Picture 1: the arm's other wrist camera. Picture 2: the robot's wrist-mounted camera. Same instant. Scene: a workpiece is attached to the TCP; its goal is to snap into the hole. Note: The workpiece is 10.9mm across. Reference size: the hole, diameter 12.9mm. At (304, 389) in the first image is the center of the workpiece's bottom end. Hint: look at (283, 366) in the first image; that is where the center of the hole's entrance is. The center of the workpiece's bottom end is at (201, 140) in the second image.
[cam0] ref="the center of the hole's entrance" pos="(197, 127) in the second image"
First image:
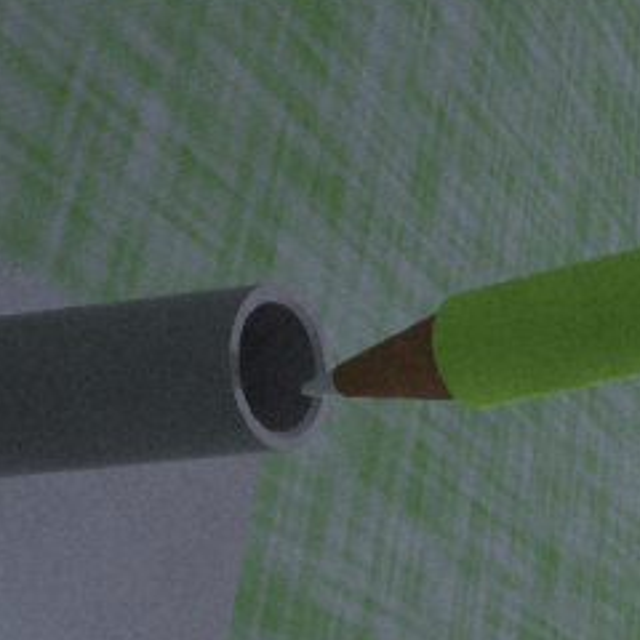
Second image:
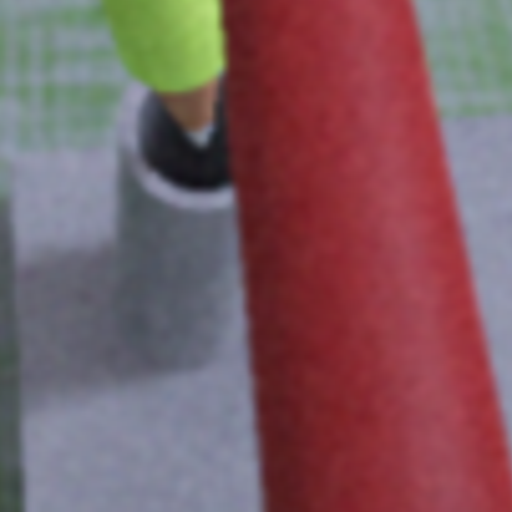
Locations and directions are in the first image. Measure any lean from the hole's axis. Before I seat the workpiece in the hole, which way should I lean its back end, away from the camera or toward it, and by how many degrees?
Away from the camera, by 9 degrees.
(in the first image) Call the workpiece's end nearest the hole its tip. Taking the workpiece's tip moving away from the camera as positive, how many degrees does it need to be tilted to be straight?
-9°
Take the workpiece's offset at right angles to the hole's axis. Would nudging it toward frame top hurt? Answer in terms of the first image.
No
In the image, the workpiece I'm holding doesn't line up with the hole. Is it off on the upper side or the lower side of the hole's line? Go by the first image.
lower
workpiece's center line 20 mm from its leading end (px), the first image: (472, 350)
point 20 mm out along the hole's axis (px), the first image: (469, 346)
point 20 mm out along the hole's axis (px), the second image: (209, 23)
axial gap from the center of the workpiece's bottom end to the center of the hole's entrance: 0.003 m
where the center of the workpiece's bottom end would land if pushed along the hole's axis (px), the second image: (200, 153)
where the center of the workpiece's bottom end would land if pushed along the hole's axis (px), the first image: (278, 392)
